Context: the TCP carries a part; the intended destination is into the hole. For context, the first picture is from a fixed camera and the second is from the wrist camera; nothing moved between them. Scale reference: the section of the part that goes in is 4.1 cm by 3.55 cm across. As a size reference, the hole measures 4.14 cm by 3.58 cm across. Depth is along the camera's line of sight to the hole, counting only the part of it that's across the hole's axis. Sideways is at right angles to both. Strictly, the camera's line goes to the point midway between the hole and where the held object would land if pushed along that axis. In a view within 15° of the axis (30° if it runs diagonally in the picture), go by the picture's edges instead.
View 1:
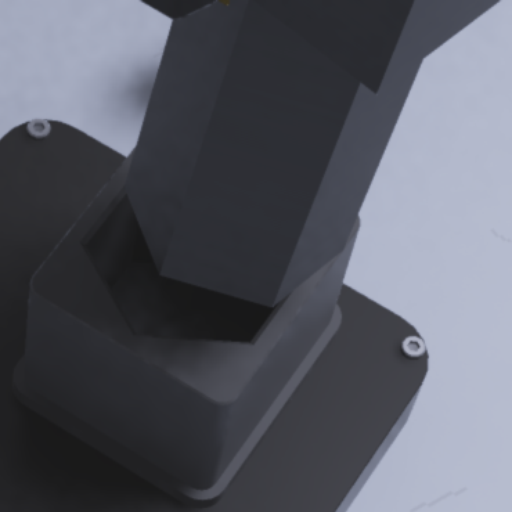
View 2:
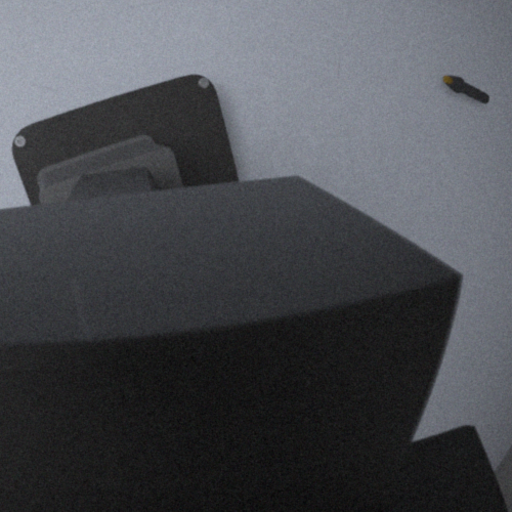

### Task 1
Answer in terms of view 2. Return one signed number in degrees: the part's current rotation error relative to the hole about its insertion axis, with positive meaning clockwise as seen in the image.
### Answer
10.3
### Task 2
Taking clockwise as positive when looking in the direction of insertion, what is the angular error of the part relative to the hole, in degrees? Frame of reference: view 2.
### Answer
10.3°
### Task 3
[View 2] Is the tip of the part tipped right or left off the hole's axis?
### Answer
Right
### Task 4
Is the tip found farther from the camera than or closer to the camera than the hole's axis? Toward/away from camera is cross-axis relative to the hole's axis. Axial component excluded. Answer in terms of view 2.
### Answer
Closer
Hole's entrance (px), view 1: x=197, y=251
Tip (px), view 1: x=233, y=218
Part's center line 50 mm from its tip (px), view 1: x=304, y=19
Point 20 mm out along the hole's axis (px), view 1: x=208, y=192
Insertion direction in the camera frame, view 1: [-0.05, 0.46, 0.89]
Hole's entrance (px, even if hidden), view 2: x=123, y=224
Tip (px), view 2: x=120, y=224
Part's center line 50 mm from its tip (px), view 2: x=114, y=300
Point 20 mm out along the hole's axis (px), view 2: x=134, y=242
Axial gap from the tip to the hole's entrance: 14 mm
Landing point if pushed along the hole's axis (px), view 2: x=114, y=214
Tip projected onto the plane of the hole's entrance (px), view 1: x=225, y=257
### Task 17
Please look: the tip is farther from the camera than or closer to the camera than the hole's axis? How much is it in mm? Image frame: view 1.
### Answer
0 mm
